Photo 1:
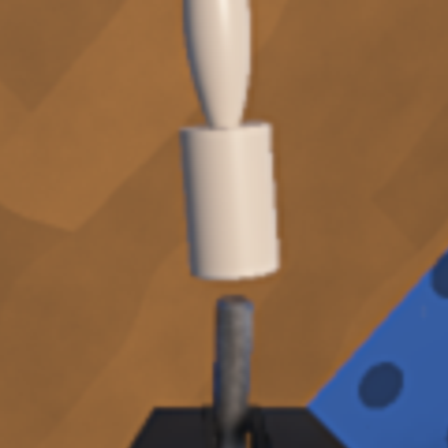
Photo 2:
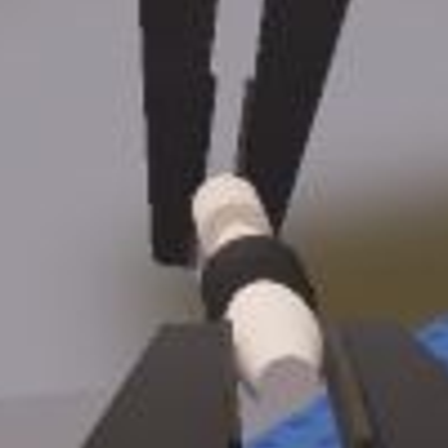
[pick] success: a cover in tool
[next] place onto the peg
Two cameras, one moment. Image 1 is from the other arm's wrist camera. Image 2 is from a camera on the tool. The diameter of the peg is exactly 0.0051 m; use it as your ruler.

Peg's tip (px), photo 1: (234, 299)
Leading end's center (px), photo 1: (234, 271)
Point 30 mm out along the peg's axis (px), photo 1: (242, 79)
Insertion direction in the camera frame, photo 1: [-0.02, 0.91, 0.41]
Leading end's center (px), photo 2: (225, 206)
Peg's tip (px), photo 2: (209, 284)
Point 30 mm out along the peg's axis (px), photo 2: (208, 316)
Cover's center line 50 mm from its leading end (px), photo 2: (259, 301)
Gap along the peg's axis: 8.9 mm
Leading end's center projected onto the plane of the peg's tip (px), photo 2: (225, 201)
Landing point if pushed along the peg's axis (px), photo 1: (231, 339)
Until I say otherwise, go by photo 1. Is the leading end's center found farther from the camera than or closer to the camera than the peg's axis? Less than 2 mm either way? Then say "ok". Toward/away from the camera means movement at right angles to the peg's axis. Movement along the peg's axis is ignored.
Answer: Closer
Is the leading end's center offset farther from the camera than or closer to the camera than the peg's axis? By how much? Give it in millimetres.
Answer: Closer, 14.7 mm
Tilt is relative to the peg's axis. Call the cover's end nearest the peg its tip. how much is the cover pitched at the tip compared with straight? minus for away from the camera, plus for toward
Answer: +7°
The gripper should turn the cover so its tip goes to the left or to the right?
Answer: So the tip goes to the left.
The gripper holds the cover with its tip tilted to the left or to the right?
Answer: The tip is tilted to the right.
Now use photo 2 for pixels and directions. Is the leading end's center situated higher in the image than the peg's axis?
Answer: Yes
